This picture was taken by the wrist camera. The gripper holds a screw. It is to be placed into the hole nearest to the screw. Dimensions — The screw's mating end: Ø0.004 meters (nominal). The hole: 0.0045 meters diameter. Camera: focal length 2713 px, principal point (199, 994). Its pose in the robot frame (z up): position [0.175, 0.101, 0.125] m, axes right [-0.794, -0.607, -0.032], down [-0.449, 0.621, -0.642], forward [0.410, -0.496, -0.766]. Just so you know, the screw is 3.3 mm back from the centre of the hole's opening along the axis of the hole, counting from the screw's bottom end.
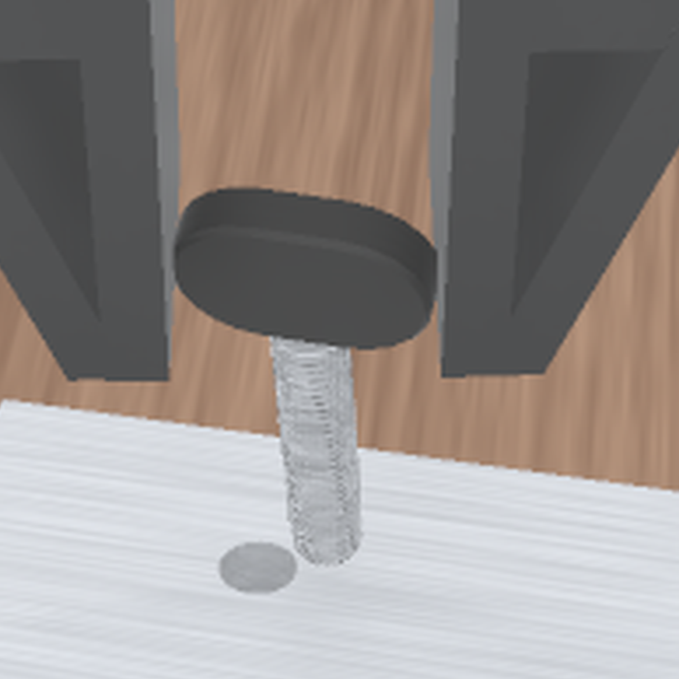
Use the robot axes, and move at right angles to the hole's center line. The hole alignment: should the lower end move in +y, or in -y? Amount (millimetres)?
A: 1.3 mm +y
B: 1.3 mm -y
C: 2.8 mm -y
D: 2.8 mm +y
A

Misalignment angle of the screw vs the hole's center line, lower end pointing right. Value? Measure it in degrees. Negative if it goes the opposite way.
+3

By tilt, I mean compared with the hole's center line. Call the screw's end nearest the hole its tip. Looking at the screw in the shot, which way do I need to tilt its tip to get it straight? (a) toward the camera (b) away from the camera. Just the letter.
a

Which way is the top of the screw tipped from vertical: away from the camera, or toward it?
toward

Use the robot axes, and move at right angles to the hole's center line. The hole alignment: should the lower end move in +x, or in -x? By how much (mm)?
+x, 3.9 mm

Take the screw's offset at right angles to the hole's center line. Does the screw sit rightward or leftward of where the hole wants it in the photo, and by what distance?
Rightward, 3.9 mm

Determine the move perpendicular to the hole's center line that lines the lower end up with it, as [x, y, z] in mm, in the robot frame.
[3.9, 1.3, 0.0]

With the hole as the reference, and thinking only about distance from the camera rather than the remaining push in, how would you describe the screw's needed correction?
Further from the camera

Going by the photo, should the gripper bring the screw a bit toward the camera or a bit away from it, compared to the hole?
A bit away from the camera, 1.2 mm.

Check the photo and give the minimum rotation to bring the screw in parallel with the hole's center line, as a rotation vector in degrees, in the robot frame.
[19, 10, 0]

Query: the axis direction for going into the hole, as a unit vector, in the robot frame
[0.00, 0.00, -1.00]
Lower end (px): (327, 536)
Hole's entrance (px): (257, 567)
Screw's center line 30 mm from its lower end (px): (299, 222)
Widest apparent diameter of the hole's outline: 78 px
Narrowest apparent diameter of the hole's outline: 52 px
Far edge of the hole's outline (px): (258, 541)
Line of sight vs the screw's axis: 28°
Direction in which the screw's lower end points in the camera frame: [0.09, 0.31, 0.95]
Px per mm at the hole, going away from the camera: 11.7
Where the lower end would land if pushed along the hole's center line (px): (327, 581)
